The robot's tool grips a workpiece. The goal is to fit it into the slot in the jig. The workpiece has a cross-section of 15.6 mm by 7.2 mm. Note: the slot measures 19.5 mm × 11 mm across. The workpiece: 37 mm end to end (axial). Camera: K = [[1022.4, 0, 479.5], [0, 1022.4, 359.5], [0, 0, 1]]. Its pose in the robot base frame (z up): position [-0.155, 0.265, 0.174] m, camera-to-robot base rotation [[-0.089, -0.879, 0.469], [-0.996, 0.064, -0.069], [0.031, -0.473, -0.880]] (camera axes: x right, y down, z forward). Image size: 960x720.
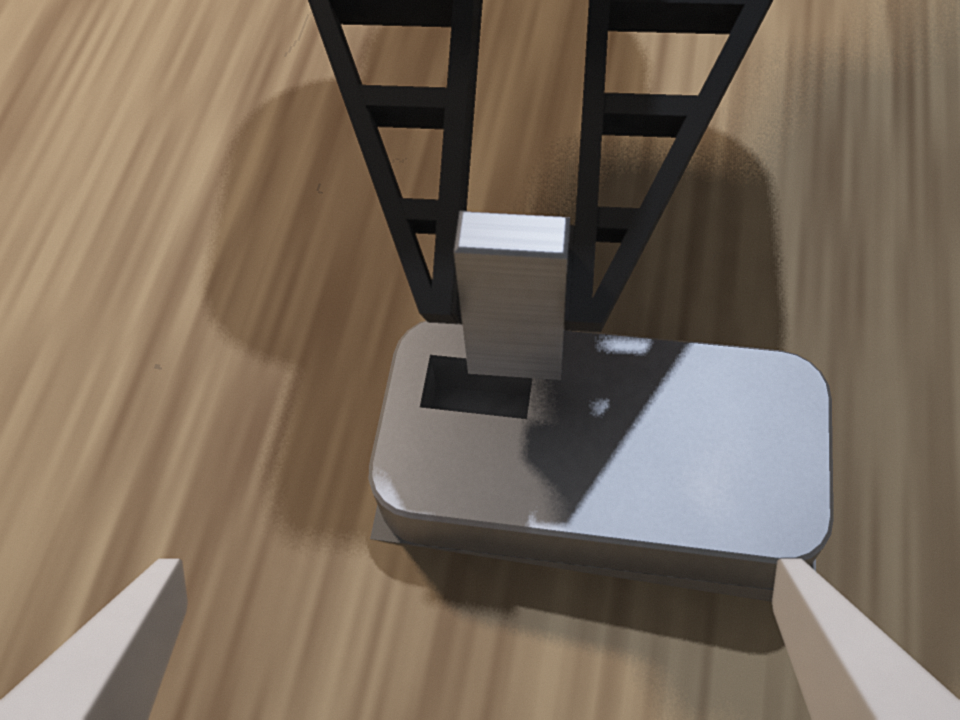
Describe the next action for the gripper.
Roll the workpiece 3° clockwise, as seen from its tail end. Shift the workpiece 7.2 mm left and 1.8 mm farther from the camera. Then push it straight in.
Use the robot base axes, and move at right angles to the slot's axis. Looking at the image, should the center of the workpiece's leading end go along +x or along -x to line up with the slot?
+x
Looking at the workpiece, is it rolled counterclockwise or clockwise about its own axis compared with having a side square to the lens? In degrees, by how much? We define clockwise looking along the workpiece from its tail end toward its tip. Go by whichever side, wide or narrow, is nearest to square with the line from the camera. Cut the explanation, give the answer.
clockwise, 6°
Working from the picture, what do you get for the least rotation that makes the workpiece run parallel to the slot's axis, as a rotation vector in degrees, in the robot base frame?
[-1, 0, 0]
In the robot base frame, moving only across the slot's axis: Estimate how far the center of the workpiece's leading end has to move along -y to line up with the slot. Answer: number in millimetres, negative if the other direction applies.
-7.2
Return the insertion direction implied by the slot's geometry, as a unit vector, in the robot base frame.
[-0.02, -0.09, -1.00]
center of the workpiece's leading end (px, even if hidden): (516, 360)
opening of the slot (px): (477, 386)
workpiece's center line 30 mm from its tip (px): (513, 260)
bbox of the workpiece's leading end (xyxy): [472, 342, 559, 378]
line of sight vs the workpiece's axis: 29°
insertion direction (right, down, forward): [0.06, 0.48, 0.87]
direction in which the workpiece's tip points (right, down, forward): [0.04, 0.48, 0.87]
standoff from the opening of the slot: 11.6 mm
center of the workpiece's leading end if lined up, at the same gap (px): (473, 355)
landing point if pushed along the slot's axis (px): (517, 391)
